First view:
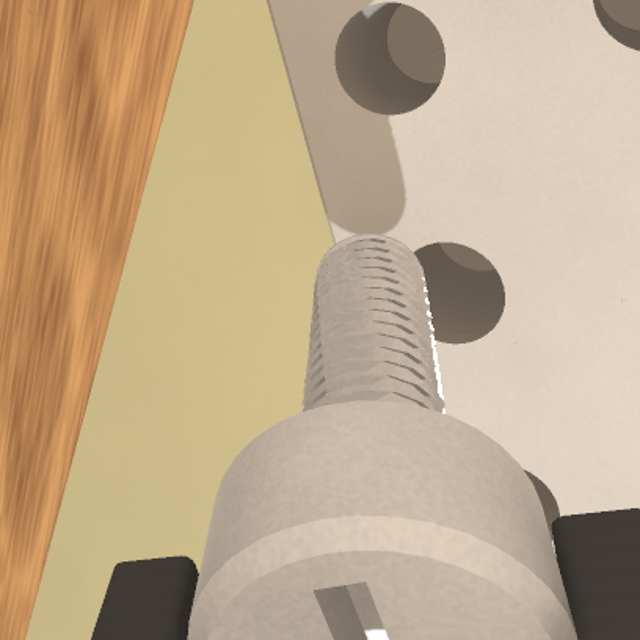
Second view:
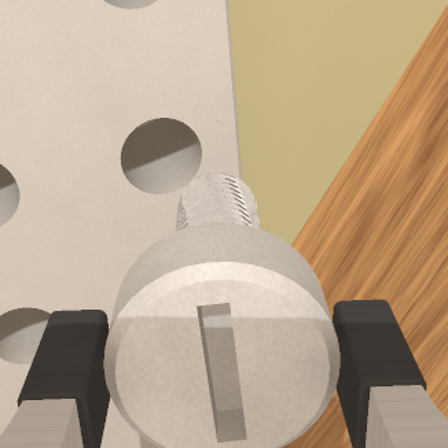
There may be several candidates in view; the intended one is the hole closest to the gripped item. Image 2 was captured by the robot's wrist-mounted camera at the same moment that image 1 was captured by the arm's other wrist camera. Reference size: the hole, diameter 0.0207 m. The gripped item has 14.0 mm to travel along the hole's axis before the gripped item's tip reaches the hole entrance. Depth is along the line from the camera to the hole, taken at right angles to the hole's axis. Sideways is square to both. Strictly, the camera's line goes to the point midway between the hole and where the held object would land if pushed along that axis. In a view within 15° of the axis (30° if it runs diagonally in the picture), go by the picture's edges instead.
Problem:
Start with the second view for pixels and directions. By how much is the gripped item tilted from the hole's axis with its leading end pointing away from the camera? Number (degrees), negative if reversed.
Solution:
15.3

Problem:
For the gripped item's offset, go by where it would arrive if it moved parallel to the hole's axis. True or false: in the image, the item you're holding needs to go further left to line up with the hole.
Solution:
True

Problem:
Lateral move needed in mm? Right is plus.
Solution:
-6.7 mm

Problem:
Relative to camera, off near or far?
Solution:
Far

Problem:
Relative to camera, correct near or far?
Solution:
Near
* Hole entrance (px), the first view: [449, 293]
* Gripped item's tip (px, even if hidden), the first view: [369, 280]
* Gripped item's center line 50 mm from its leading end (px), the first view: [374, 482]
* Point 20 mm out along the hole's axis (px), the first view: [428, 337]
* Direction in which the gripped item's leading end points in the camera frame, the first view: [0.10, -0.38, 0.92]
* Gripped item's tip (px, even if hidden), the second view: [216, 210]
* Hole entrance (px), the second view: [161, 157]
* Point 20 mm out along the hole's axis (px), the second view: [179, 196]
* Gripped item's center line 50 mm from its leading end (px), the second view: [220, 300]
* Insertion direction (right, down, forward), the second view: [-0.28, -0.64, 0.71]
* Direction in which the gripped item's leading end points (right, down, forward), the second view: [-0.05, -0.51, 0.86]
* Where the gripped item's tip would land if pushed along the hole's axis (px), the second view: [203, 183]
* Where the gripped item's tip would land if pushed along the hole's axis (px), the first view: [388, 254]
